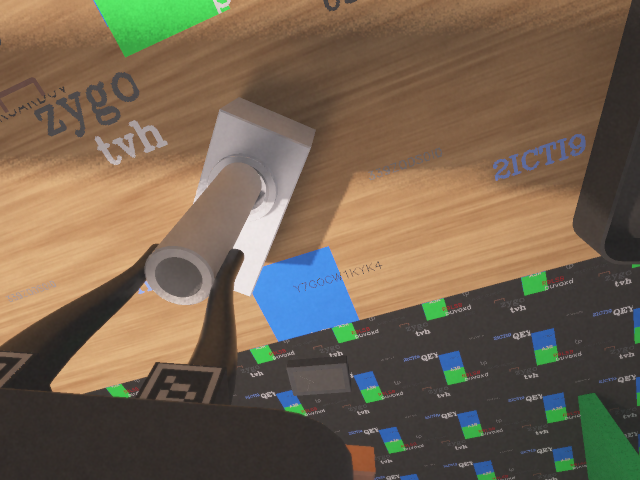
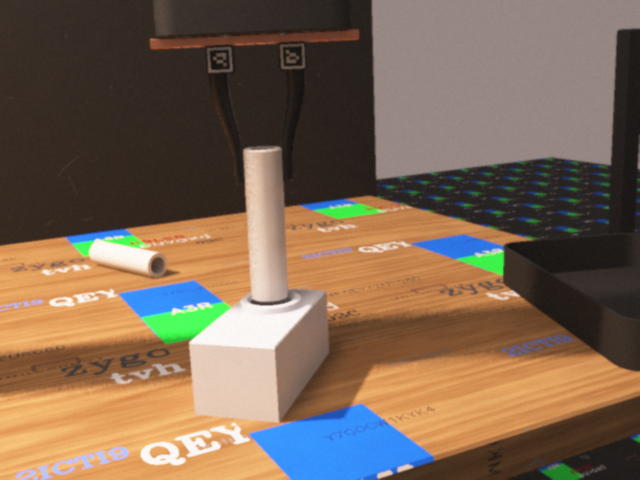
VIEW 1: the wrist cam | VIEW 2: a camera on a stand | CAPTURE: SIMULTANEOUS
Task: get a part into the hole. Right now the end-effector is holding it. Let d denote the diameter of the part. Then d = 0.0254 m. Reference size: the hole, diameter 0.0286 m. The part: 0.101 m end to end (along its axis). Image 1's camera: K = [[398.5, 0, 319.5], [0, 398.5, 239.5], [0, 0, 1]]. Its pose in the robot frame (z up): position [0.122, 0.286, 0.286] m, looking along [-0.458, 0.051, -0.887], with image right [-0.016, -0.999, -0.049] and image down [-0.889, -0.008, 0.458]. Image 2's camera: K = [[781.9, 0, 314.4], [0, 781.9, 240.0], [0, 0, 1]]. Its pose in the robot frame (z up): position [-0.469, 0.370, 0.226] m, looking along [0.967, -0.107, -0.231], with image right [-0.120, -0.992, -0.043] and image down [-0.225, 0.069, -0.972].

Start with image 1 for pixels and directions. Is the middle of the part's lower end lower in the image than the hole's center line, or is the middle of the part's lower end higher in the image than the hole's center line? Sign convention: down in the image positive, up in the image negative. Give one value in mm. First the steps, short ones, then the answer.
Tip at (240, 183), hole at (241, 190)
Gap along the axis ≈ 0.5 mm
Pushed straight in, it lands at (240, 183)
Its miss has a component of 7.1 px up in the image
Scale that way ≈ 1.62 px/mm
Offset = 7.1 / 1.62 = 4.4 mm
Answer: -4.4
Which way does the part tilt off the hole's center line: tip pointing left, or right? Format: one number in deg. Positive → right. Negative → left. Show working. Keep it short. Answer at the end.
Tip at (240, 183)
50 mm back along its center line: (217, 218)
If it were straight, that would be at (216, 218)
The difference has a component of 0.9 px right
At about 2.08 px/mm, that's 0.9 / 2.08 = 0.4 mm
Its rear end leans asin(0.4 / 50) = 0° that way
Answer: 0
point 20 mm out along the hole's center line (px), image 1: (233, 203)
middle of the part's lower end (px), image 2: (269, 295)
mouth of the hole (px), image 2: (270, 298)
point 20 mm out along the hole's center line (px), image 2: (269, 270)
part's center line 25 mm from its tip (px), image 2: (268, 260)
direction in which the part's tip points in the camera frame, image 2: [0.03, 0.97, 0.23]
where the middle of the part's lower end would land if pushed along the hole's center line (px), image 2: (269, 296)
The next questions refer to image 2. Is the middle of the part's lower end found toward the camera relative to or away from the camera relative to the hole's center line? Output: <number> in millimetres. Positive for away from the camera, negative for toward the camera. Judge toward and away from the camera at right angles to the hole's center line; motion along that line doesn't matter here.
4.4
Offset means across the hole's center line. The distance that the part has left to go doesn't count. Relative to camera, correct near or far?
Near
